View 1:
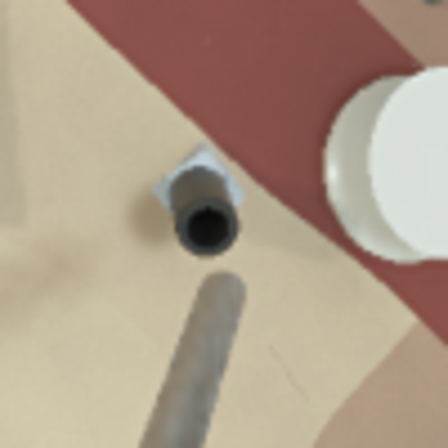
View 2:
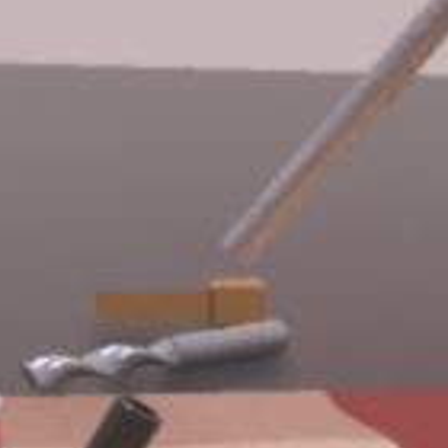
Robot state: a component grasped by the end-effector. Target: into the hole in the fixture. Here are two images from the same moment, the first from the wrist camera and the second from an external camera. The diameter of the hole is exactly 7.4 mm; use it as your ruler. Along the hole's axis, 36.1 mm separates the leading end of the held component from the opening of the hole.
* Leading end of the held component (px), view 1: [222, 293]
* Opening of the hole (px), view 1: [207, 228]
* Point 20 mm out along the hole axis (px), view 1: [217, 264]
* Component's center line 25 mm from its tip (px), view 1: [203, 351]
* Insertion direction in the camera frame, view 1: [0.07, -0.37, 0.93]
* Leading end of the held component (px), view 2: [236, 252]
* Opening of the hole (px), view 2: [141, 406]
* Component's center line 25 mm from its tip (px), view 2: [320, 155]
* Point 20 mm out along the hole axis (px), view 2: [193, 321]
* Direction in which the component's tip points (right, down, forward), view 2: [-0.56, 0.69, 0.45]
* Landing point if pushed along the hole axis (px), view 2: [141, 408]
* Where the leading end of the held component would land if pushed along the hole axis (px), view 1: [203, 224]
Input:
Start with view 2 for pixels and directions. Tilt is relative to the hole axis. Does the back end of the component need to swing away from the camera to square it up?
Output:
Yes
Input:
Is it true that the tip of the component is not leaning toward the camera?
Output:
Yes
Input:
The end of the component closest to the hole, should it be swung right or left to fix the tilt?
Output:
It should be swung right.
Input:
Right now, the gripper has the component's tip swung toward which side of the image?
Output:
Left
